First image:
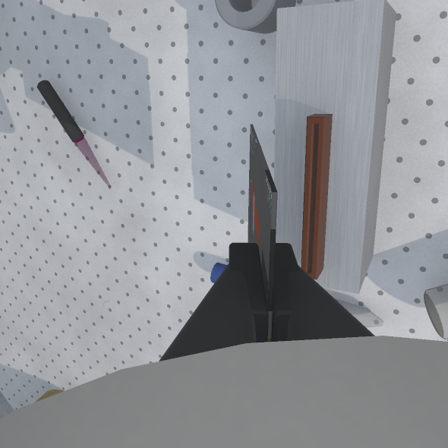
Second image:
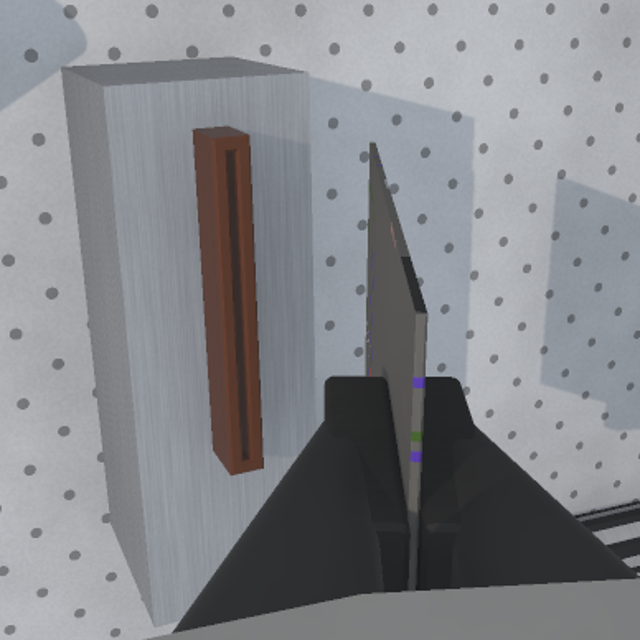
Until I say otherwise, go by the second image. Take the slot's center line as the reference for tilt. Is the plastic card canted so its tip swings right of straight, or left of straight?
Right
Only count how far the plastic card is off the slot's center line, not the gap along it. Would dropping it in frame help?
Yes
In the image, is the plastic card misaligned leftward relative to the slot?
No
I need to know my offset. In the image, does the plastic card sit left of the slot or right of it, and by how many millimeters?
Right of it, 22.6 mm
